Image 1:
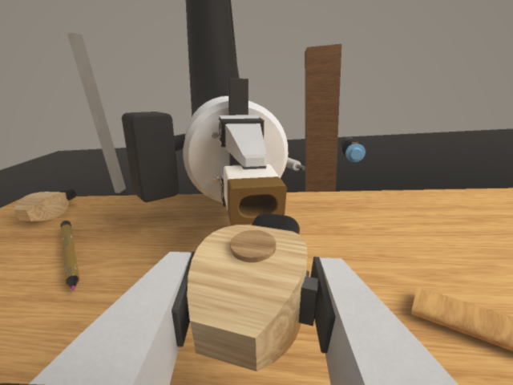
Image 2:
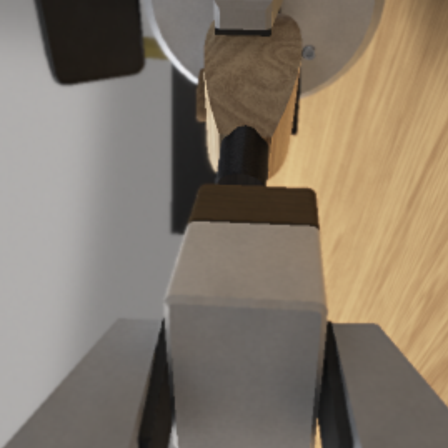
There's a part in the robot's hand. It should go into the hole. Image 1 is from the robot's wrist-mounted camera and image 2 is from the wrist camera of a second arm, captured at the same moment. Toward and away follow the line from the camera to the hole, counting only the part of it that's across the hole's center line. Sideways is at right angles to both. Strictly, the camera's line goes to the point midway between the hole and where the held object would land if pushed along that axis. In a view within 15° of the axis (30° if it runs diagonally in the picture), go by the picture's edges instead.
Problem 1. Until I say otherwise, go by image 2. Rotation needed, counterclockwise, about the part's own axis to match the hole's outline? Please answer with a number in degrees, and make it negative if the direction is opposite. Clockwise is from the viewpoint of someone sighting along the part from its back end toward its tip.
-3
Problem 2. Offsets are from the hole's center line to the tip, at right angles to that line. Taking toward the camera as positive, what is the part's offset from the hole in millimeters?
-2.3 mm
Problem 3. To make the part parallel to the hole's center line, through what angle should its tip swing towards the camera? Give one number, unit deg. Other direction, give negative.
29
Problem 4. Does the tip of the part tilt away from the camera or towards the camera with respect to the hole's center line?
Away
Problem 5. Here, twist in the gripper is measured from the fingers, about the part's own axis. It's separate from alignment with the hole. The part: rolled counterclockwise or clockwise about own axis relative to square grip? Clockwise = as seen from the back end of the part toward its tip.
Counterclockwise
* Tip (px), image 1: (276, 225)
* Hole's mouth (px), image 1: (258, 206)
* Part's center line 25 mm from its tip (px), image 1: (258, 266)
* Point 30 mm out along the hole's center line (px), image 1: (274, 242)
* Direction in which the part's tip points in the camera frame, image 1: [0.30, -0.43, 0.85]
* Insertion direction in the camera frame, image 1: [-0.19, -0.43, 0.88]
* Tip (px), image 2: (240, 197)
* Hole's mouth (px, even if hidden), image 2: (255, 255)
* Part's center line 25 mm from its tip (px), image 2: (249, 113)
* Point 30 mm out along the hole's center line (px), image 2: (262, 182)
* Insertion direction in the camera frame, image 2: [-0.08, 0.47, -0.88]
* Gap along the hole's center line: 25.7 mm
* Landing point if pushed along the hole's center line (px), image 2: (229, 262)
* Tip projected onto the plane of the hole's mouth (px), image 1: (262, 197)
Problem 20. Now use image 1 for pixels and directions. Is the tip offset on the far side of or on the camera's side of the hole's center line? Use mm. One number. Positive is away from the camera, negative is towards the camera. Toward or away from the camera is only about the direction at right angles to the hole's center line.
-3.4
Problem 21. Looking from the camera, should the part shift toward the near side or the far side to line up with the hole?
Far side
